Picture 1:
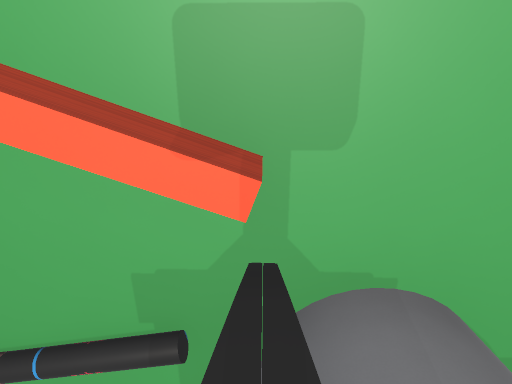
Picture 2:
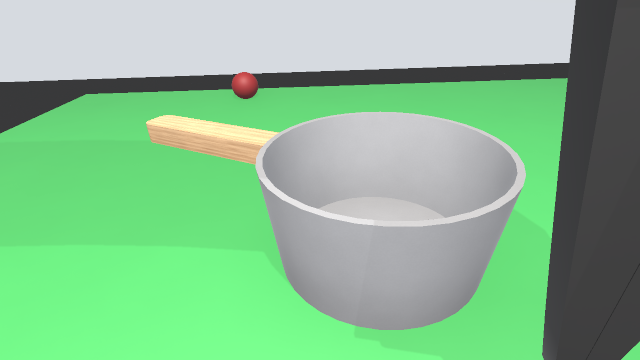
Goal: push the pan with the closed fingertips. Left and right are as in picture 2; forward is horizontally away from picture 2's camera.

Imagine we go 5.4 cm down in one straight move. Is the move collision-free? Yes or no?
No
